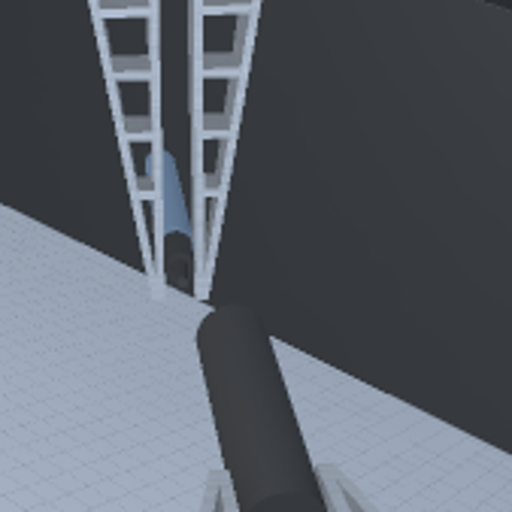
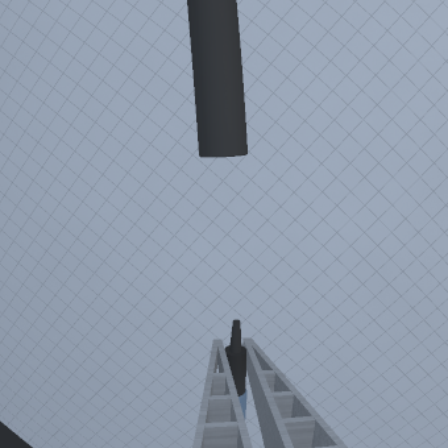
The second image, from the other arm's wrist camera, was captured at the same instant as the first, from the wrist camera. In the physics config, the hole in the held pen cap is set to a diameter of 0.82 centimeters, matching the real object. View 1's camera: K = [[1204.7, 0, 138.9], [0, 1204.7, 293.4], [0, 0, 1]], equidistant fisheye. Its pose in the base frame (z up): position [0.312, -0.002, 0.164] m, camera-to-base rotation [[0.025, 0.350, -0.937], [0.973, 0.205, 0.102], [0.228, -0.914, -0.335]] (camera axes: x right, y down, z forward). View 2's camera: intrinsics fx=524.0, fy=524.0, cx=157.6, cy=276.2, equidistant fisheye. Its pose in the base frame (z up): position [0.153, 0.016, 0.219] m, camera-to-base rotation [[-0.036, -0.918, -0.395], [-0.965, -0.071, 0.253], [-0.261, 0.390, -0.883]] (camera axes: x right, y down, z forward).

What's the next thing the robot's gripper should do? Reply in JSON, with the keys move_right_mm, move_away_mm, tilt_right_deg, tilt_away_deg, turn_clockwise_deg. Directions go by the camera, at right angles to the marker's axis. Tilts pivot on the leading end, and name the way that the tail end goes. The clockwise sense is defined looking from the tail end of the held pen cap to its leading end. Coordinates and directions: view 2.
{"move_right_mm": 4.0, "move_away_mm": 8.4, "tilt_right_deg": 3, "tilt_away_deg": -7, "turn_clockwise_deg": 0}
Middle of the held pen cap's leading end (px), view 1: (231,335)
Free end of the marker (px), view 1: (182,282)
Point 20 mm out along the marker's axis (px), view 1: (189,317)
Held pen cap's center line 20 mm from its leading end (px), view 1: (249,400)
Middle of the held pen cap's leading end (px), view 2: (223,155)
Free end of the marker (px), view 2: (236,321)
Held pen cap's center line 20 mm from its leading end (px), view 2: (217,73)
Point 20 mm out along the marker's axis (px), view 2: (238,257)
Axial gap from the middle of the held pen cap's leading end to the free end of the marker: 50 mm
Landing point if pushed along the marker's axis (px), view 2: (222,335)
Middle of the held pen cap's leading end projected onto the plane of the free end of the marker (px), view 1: (206,245)
